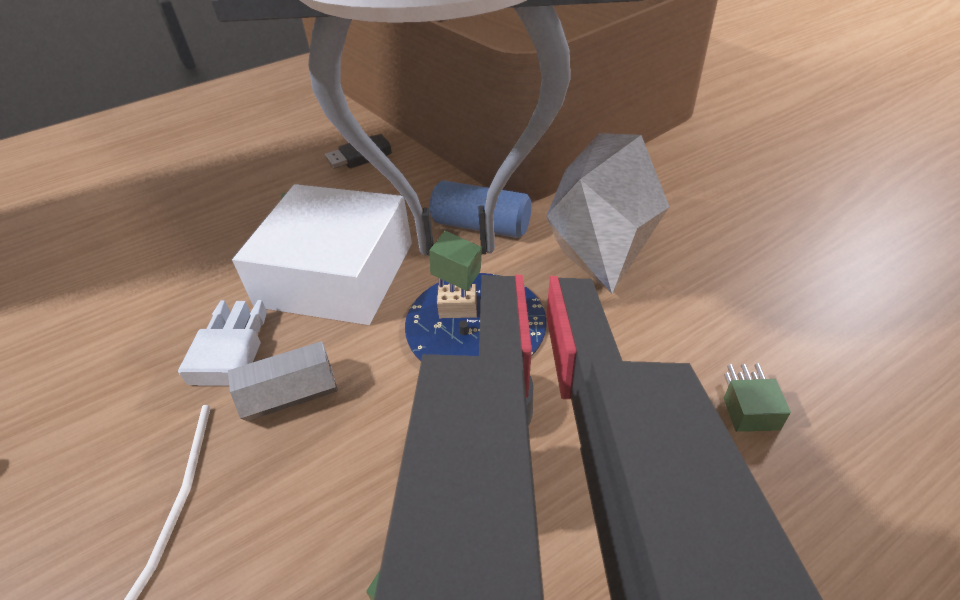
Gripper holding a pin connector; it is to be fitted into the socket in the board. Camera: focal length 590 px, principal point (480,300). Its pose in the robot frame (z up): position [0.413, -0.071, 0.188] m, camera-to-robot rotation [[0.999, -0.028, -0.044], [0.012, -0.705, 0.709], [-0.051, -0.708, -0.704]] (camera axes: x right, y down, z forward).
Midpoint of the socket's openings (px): (456,292)
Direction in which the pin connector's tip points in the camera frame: [-0.04, 0.57, 0.82]
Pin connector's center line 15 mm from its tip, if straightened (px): (452,257)
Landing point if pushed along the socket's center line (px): (457,308)
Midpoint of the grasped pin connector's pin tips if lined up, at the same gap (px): (454,270)

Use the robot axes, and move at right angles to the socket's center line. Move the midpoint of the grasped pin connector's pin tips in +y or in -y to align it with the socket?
+y

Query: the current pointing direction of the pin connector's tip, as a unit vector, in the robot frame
[-0.10, 0.18, -0.98]

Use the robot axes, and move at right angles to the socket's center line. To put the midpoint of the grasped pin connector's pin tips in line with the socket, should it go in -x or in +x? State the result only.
-x

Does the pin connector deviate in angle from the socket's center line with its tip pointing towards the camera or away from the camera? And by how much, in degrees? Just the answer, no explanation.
11° away

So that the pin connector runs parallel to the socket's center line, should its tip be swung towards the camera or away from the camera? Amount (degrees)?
11° towards

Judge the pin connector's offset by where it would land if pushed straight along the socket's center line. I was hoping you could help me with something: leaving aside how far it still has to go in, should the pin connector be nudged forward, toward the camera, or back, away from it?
back

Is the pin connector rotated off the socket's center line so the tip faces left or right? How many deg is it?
4° left

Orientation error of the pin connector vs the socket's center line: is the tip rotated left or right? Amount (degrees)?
4° left

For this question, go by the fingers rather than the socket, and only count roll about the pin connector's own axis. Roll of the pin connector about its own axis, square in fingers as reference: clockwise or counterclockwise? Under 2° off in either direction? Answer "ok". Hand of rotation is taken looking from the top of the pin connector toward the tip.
Clockwise

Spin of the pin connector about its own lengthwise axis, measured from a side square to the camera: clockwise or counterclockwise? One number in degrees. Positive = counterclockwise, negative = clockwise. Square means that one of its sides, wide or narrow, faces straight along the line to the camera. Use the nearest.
-29

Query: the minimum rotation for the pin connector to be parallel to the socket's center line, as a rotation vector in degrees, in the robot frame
[-10, -6, 0]

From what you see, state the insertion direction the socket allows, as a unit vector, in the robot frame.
[0.00, 0.00, -1.00]

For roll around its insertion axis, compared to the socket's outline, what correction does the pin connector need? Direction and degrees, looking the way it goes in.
Counterclockwise 27°
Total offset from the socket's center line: 10 mm
